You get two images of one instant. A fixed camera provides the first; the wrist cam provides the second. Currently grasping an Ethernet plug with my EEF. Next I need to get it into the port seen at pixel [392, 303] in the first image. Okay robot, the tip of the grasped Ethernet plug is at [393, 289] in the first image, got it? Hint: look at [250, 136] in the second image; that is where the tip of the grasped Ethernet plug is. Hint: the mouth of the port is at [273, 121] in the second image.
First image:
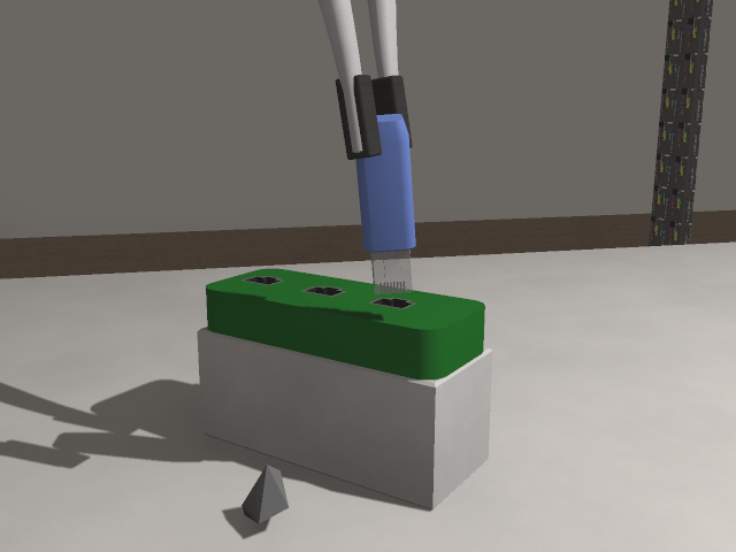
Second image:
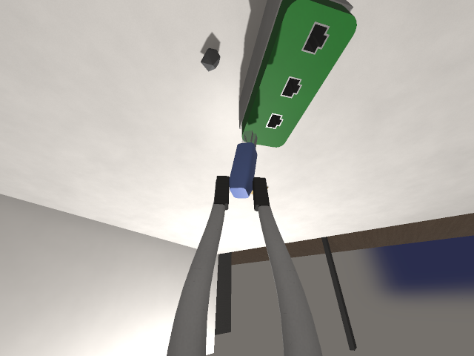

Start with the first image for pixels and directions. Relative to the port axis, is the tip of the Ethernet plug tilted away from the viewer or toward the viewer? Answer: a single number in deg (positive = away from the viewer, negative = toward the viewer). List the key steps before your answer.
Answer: If it were straight, the Ethernet plug would be seen about 76° from end-on
It's seen about 67° from end-on
Its back end leans 76 - 67 = 9° toward the viewer, so its tip points away from the viewer
Final answer: 9
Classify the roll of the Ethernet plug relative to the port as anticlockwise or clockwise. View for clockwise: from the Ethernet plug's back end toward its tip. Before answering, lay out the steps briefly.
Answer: Across its tip, its midline runs from [374, 290] to [412, 288]
Matched to the port, that would run from [377, 287] to [409, 292]
So it's rolled about 31° anticlockwise
Final answer: Anticlockwise
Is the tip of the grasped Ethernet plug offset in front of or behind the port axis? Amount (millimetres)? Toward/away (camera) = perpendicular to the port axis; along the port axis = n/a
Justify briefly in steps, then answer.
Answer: The first image: tip at [393, 289], port at [392, 303]
The second image: tip at [250, 136], port at [273, 121]
Let g be the gap along the axis, d the offset away from the first image's camera, and s the offset to the right in the first image
s ≈ 0.4 mm
In the first image it looks 4.2 mm out along the axis: 0.96 g + 0.27 d = 4.2
In the second image it looks -20.1 mm across the axis (right is positive): 1.0 d + 0.02 s = -20.1
Solving: g = 10.0 mm, d = -20.1 mm
Final answer: In front, 20.1 mm
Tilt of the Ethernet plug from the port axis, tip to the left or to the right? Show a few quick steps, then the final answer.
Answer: Tip at [393, 289]
50 mm back along its center line: [381, 129]
If it were straight, that would be at [395, 125]
The difference has a component of 13.8 px to the left
At about 3.44 px/mm, that's 13.8 / 3.44 = 4.0 mm
Its back end leans asin(4.0 / 50) = 5° that way, so its tip points to the right
Final answer: Right
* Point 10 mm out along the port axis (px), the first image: [392, 274]
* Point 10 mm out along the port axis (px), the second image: [275, 130]
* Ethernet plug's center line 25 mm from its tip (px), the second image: [245, 159]
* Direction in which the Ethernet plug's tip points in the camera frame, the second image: [0.17, -0.80, 0.57]
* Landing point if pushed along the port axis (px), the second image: [249, 127]
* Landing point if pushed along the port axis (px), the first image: [393, 320]
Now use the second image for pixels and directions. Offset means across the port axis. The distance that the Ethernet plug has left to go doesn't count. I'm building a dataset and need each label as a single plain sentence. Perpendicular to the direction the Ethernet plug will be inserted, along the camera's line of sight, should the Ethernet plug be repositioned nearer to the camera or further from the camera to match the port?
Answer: It should be repositioned nearer to the camera.
